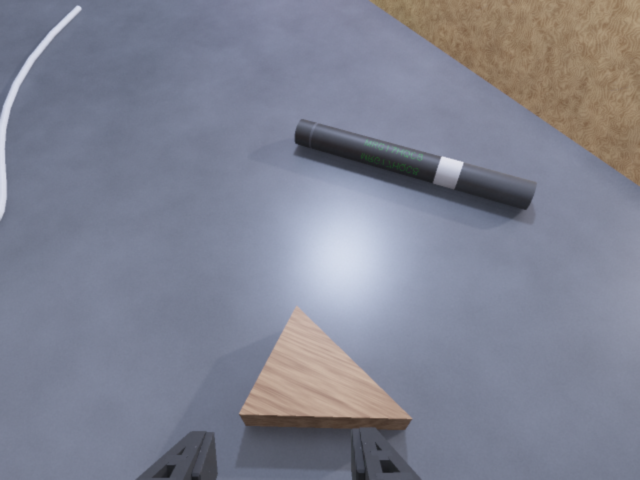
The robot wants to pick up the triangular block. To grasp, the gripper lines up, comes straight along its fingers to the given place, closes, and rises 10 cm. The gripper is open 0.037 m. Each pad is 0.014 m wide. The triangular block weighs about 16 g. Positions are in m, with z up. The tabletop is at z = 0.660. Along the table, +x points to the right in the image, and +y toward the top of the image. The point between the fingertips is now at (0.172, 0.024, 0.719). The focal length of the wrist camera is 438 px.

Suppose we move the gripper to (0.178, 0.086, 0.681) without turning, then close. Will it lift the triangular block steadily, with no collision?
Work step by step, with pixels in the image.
Open fingertips: (265, 312) and (352, 310)
Their height above the table: 0.021 m
Way in: clear.
The fingers overlap it by 0.004 m from their tips.
They meet a corner or a slope.
That's too steep for friction to hold.
Answer: No.

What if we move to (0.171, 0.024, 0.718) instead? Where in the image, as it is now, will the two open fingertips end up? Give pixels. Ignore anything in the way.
(212, 452) and (345, 449)

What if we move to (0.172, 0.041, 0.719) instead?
(224, 389) and (348, 387)
